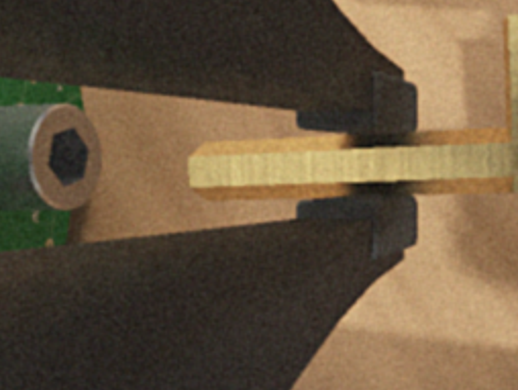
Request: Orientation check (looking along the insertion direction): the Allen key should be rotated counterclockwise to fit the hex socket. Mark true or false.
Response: False
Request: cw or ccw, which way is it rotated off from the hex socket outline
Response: ccw
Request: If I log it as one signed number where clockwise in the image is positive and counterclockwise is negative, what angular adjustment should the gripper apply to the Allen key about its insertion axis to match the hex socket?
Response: 15°
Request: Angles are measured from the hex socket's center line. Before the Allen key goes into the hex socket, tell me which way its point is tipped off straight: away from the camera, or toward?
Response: Away
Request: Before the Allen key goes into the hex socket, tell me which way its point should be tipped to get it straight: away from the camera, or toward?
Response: Toward
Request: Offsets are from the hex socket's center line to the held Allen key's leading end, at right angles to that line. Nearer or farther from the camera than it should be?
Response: farther
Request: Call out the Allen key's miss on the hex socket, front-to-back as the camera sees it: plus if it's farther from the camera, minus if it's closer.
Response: +0.8 mm
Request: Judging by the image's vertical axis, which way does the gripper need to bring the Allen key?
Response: Up
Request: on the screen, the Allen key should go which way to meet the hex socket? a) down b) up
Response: b
